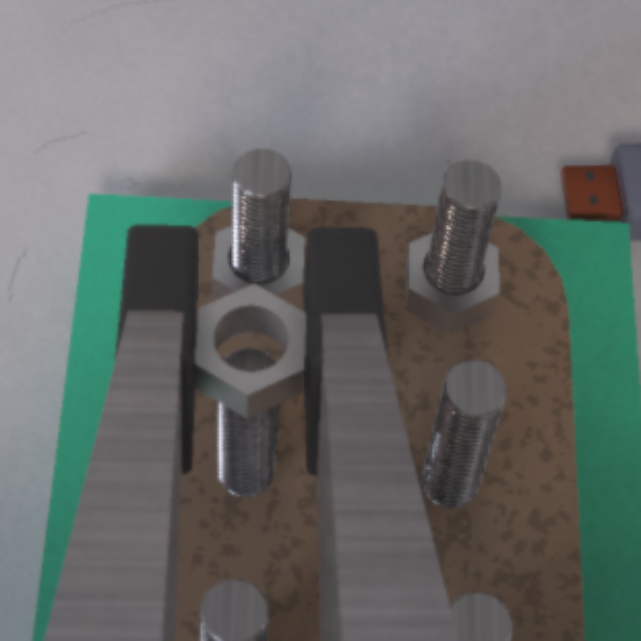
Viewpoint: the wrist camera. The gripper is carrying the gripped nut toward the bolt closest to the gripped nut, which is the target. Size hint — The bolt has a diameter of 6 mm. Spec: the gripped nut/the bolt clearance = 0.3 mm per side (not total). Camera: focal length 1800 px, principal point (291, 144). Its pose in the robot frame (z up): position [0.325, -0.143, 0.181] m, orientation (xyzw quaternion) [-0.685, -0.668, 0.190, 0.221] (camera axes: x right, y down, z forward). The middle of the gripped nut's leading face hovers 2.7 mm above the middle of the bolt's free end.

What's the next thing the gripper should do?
It's lined up and straight, so push it straight on.
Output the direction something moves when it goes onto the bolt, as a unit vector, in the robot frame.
[0.00, 0.00, -1.00]
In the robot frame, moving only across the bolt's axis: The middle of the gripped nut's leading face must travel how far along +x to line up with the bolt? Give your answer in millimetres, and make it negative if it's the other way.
-0.3
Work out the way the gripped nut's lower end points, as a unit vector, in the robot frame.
[0.00, 0.00, -1.00]
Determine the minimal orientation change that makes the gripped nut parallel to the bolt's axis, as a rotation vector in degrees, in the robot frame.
[0, 0, 0]
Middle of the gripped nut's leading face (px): (250, 364)
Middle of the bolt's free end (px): (249, 374)
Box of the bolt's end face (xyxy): [218, 347, 280, 403]
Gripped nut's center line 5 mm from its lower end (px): (251, 338)
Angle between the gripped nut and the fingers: 68.6°
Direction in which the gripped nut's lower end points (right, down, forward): [-0.03, 0.56, 0.83]
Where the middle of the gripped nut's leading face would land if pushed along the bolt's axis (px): (249, 377)
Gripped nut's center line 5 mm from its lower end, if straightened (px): (251, 338)
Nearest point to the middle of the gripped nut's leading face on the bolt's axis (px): (249, 361)
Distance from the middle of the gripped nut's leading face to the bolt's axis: 0.3 mm
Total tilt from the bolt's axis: 0.2°
